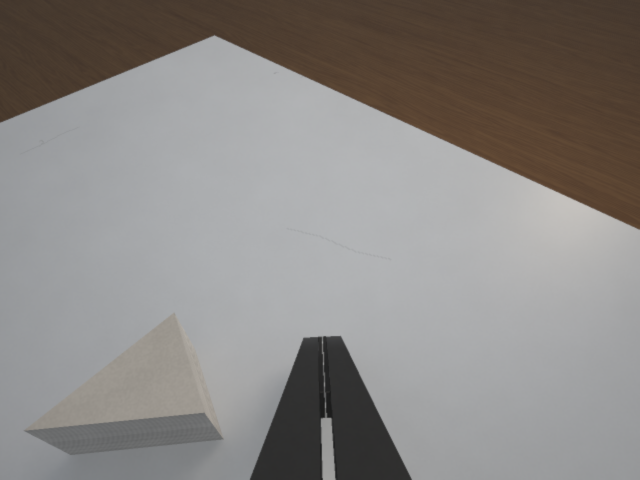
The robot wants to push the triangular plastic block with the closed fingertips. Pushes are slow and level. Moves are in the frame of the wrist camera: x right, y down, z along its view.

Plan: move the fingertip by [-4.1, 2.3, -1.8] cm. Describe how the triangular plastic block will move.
It slides, and turns clockwise by about 45° (seen from above).
